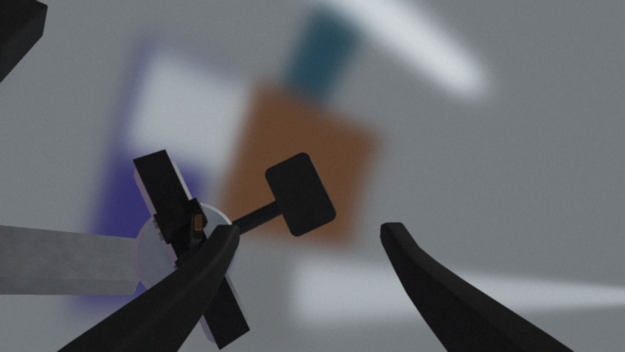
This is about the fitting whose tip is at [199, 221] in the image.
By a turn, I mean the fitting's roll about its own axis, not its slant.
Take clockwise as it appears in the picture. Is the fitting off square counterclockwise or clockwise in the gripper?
Clockwise
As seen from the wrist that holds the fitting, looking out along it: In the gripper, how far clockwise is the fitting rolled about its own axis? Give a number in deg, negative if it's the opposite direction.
-24
